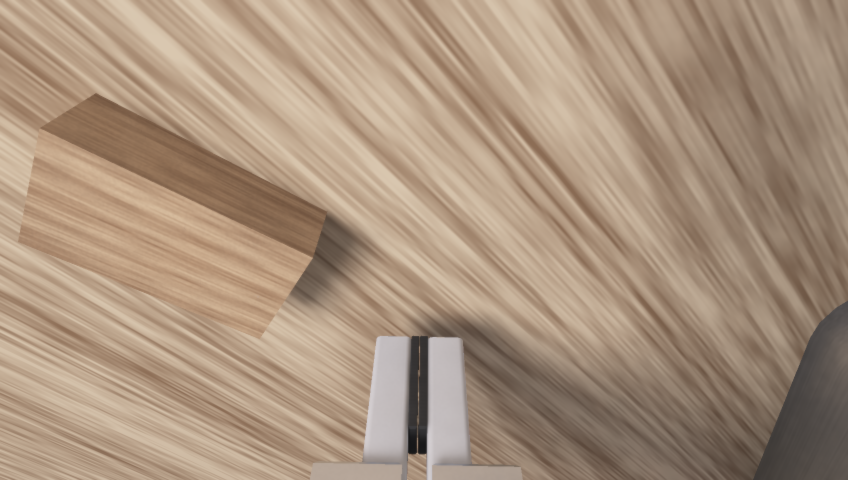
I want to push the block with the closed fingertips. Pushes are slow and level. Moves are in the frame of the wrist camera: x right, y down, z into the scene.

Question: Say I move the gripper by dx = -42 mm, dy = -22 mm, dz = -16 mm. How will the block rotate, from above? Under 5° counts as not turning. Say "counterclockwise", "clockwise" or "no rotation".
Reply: no rotation

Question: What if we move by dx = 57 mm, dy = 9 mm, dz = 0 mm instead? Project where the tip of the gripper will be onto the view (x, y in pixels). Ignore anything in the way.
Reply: [601, 376]

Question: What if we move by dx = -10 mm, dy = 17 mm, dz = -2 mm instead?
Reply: [387, 404]
